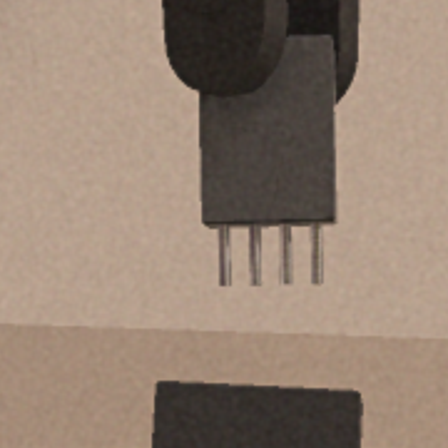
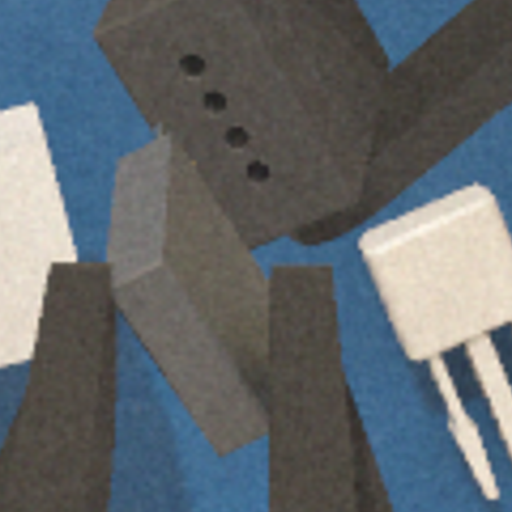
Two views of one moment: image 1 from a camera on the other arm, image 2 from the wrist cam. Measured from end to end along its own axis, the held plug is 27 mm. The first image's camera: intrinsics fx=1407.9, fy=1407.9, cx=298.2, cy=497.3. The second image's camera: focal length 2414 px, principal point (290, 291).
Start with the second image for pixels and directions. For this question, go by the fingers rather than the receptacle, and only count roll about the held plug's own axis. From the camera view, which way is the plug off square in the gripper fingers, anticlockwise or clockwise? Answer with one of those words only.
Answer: anticlockwise

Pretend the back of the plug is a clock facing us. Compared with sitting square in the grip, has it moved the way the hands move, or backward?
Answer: It has moved backward, 30°.

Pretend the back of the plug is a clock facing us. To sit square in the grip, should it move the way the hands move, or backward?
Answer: It should move the way the hands move, 30°.

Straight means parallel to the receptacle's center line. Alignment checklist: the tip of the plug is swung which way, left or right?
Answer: left

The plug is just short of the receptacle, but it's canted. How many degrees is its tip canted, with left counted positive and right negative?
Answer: +8°

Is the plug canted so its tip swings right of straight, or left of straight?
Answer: Left
